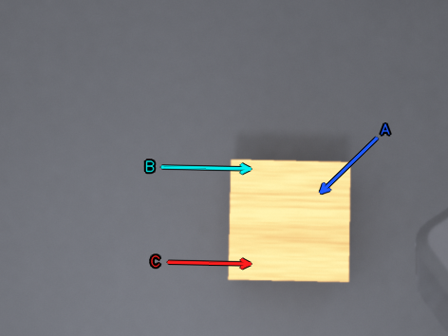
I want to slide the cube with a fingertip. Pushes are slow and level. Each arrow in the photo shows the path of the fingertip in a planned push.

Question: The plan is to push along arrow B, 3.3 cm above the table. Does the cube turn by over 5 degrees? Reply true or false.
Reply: true
